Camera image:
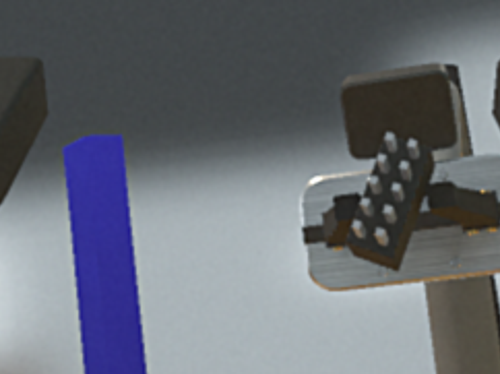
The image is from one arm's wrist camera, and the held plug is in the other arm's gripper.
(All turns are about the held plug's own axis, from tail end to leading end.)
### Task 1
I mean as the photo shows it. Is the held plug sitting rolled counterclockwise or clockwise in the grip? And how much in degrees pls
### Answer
26° clockwise
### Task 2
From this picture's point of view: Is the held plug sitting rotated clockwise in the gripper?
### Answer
yes
